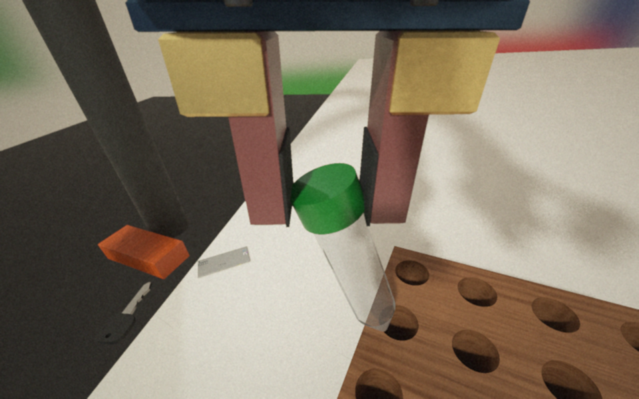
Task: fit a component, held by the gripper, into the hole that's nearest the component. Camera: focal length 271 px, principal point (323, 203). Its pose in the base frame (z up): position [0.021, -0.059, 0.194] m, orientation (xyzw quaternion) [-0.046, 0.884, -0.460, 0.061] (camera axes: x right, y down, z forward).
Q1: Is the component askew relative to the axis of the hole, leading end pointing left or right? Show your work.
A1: Leading end at (382, 326)
50 mm back along its center line: (355, 263)
If it were straight, that would be at (389, 260)
The difference has a component of 32.6 px left
At about 2.41 px/mm, that's 32.6 / 2.41 = 13.5 mm
Its tail end leans asin(13.5 / 50) = 16° that way, so its leading end points right
So: Right
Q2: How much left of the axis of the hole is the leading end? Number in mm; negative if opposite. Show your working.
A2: Leading end at (382, 326), hole at (398, 321)
Gap along the axis ≈ 9.2 mm
Pushed straight in, it lands at (381, 336)
Its miss has a component of 14.7 px left
Scale that way ≈ 1.9 px/mm
Offset = 14.7 / 1.9 = 7.7 mm
So: 7.7
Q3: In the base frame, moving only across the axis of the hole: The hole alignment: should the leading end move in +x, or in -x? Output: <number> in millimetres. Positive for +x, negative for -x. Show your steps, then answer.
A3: Move right ≈ 7.8 mm, along [-0.98, 0.18, 0.00]
Move away from the camera ≈ 11.1 mm, along [-0.18, -0.98, 0.00]
x: 7.8 × -0.98 + 11.1 × -0.18 = -9.6 mm
So: -9.6
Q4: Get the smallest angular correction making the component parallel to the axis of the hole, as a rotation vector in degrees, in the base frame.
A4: [2, -16, 0]
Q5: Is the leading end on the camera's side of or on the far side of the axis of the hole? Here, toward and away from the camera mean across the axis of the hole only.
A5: Camera's side
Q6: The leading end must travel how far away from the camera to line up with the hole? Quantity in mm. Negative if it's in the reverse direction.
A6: 11.1
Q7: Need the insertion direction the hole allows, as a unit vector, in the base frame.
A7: [0.00, 0.00, -1.00]
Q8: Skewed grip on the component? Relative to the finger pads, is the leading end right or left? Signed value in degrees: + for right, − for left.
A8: 20
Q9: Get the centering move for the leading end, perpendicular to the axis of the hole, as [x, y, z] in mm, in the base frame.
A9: [-9.6, -9.5, 0.0]
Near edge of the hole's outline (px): (396, 340)
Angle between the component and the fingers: 20°
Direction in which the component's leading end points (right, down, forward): [0.34, 0.78, 0.53]
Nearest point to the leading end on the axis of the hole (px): (399, 312)
